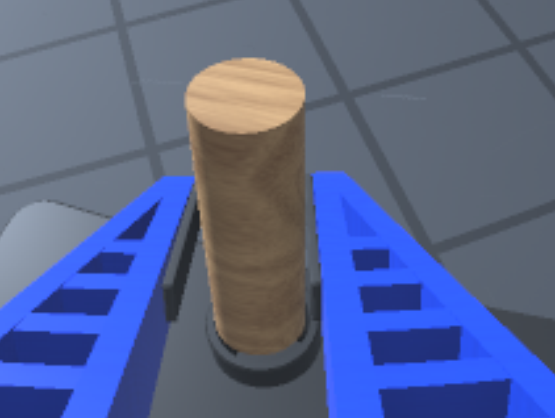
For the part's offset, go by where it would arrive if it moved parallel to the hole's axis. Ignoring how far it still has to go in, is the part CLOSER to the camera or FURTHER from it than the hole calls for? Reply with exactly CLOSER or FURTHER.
CLOSER
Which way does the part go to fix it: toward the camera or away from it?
Away from the camera, 1.4 mm.
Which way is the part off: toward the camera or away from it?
Toward the camera, 1.4 mm.
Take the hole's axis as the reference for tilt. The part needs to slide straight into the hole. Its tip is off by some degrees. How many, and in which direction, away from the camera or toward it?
6 degrees, toward the camera.
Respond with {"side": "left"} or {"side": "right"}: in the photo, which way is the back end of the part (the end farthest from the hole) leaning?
{"side": "right"}
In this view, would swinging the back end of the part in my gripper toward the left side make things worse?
No
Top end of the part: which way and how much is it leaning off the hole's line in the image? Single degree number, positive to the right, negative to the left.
4°
